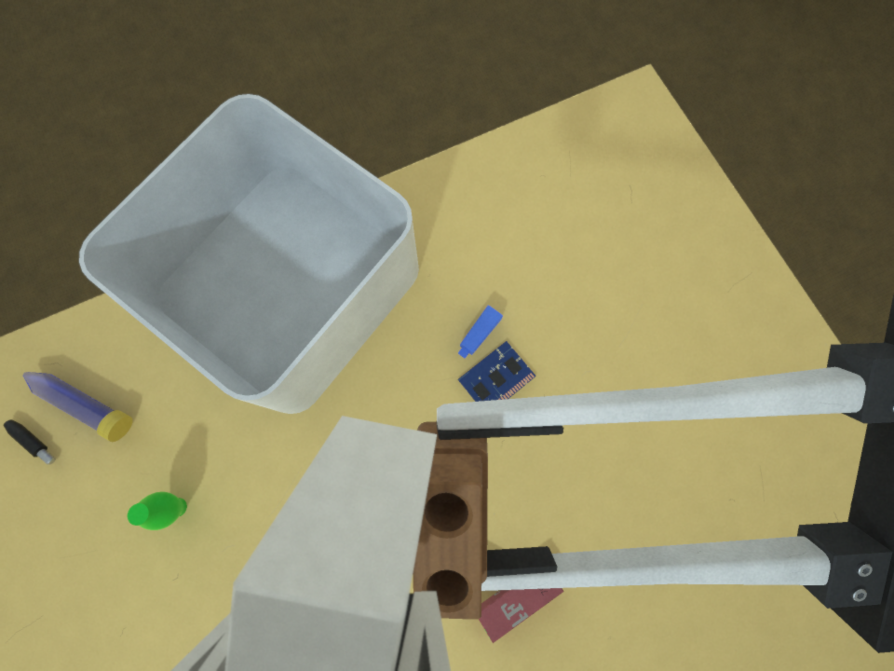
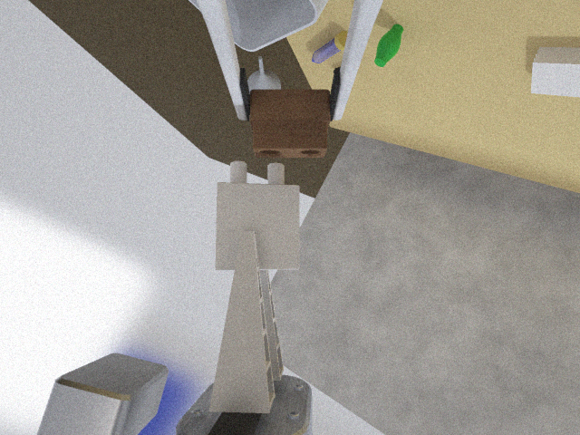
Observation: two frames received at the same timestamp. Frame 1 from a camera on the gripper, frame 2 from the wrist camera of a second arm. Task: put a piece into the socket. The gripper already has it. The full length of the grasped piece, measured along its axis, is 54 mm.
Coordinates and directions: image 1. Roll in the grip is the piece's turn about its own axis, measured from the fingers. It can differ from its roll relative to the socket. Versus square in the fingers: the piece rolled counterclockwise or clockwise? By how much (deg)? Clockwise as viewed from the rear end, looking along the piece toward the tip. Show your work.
Across its tip, its midline runs from [365, 484] to [403, 492]
Square in the fingers, that would run from [365, 489] to [403, 487]
So it's rolled about 16° clockwise
So: 16° clockwise

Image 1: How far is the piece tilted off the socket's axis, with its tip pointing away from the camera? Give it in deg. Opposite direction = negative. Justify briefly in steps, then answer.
If it were straight, the piece would be seen about 32° from end-on
It's seen about 32° from end-on
Its rear end leans 32 - 32 = 0°
So: 0

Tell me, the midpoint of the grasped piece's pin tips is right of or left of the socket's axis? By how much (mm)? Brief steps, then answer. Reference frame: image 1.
Tip at [384, 488], socket at [446, 553]
Gap along the axis ≈ 1.7 mm
Pushed straight in, it lands at [385, 484]
Its miss has a component of 73.0 px left
Scale that way ≈ 4.65 px/mm
Offset = 73.0 / 4.65 = 15.7 mm
So: 15.7 mm left

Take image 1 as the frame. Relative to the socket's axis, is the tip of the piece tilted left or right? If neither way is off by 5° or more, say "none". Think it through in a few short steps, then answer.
Tip at [384, 488]
30 mm back along its center line: [349, 594]
If it were straight, that would be at [349, 594]
The difference has a component of 0.0 px left
At about 6.6 px/mm, that's 0.0 / 6.6 = 0.0 mm
Its rear end leans asin(0.0 / 30) = 0° that way
So: none

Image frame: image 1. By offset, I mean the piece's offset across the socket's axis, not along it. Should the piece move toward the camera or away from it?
away

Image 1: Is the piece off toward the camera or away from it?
toward

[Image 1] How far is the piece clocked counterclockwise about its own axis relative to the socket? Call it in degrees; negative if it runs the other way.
-11
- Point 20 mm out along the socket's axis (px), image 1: [440, 627]
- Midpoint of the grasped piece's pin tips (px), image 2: [257, 163]
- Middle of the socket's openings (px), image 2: [289, 153]
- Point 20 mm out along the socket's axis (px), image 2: [289, 194]
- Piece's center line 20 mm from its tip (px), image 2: [257, 202]
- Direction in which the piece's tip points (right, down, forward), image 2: [0.00, -0.99, 0.11]
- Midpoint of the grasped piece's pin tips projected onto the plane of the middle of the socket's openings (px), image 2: [257, 160]
